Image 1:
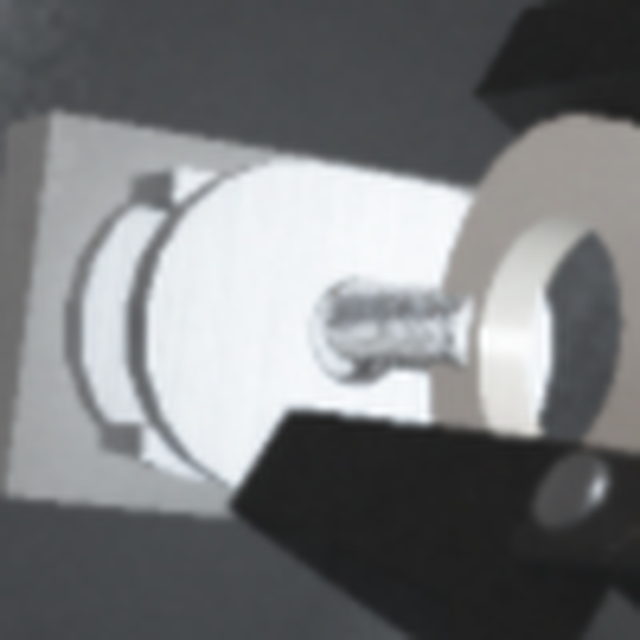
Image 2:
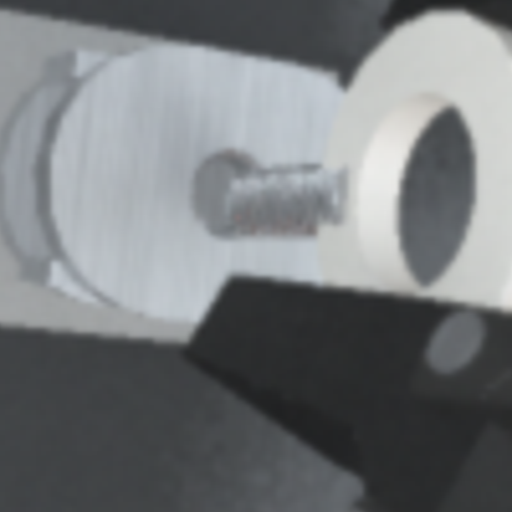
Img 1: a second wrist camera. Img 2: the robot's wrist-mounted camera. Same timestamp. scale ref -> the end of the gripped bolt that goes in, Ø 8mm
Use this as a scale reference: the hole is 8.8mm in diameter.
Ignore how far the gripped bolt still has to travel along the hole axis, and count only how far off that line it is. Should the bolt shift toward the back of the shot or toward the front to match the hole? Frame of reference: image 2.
Toward the front

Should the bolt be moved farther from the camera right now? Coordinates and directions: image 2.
No

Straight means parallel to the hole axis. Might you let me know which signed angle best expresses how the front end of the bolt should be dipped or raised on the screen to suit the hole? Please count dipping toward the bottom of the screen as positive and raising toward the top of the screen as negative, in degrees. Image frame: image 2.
-2°

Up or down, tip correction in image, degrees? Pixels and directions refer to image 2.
Up 2°

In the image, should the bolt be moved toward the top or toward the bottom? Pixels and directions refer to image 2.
Top

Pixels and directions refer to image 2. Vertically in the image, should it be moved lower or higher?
Higher

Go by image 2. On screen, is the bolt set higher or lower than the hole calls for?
lower
